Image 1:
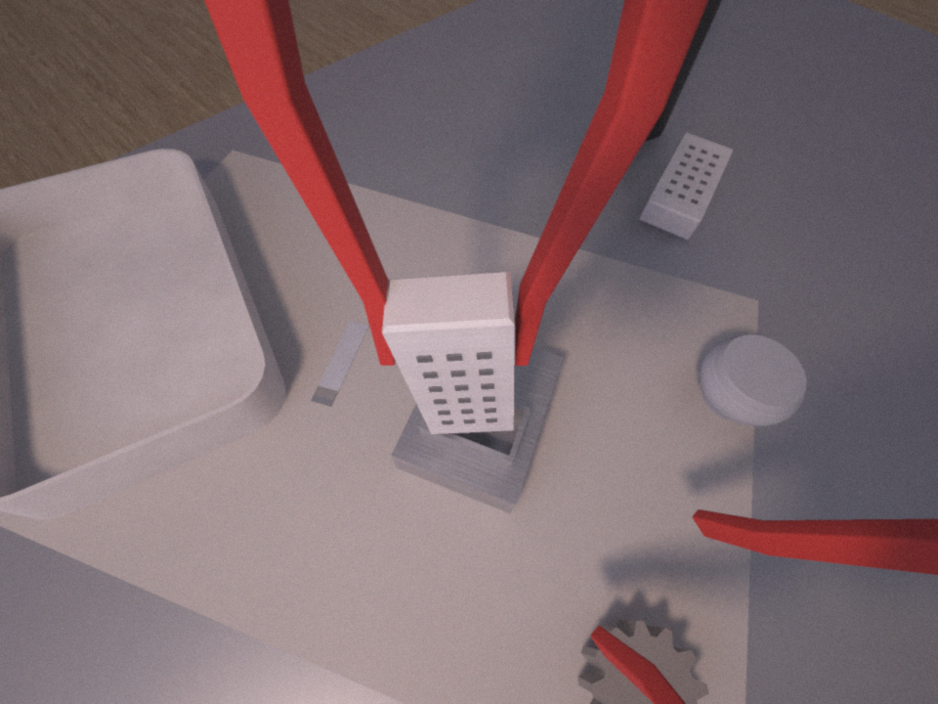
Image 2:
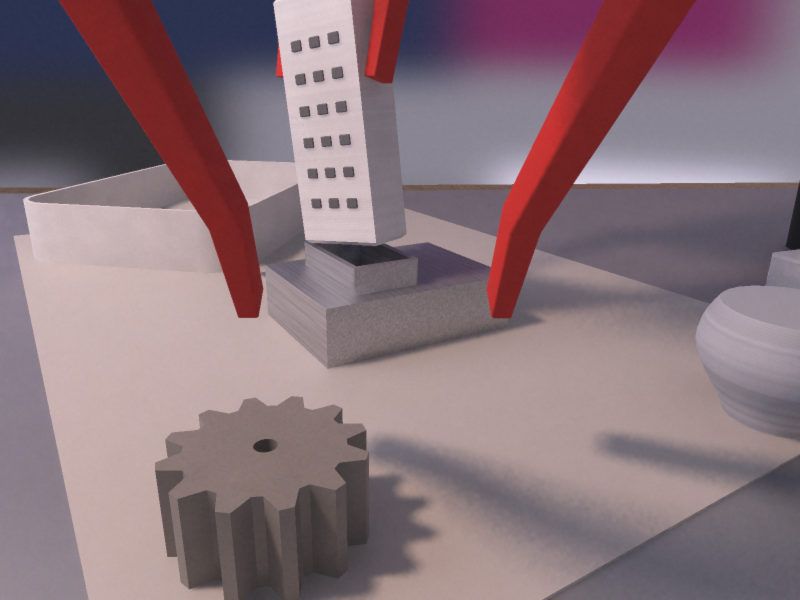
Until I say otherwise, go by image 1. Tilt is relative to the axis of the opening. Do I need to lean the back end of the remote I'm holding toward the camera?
No.
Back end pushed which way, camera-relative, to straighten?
Away from the camera.
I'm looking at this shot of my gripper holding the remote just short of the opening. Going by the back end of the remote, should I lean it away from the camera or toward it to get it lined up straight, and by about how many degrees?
Away from the camera, 1.6°
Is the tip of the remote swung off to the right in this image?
Yes.
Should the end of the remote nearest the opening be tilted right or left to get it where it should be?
left
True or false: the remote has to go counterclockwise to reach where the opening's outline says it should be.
False.
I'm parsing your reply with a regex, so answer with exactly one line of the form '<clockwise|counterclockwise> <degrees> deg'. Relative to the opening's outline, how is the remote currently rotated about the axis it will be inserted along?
counterclockwise 22.0 deg
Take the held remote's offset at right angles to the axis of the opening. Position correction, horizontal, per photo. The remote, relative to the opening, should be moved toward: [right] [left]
Right
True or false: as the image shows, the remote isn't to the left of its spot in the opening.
False
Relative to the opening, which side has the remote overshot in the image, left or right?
Left
